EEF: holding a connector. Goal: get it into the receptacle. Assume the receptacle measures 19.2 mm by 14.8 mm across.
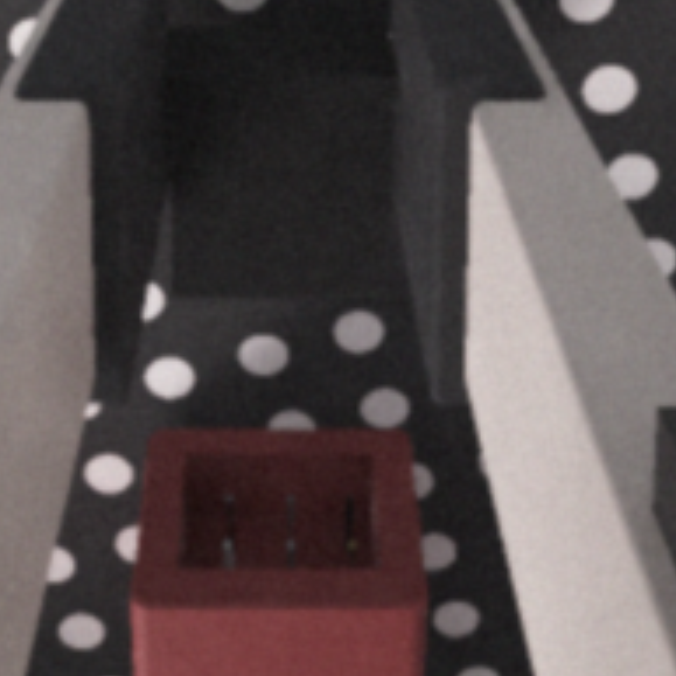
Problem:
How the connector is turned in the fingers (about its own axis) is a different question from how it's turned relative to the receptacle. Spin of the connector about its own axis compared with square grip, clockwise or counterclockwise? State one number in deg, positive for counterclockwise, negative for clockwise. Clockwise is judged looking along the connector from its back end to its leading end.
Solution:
1
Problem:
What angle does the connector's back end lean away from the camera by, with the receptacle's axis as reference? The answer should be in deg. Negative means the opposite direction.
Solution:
10
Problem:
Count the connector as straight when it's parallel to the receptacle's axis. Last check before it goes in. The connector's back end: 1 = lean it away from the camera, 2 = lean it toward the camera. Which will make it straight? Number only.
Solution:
2
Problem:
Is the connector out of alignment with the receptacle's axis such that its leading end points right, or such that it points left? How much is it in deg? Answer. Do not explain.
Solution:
0 deg
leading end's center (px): [280, 262]
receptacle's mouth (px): [279, 508]
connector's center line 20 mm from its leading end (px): [280, 52]
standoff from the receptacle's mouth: 0.0289 m
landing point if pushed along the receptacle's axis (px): [280, 509]
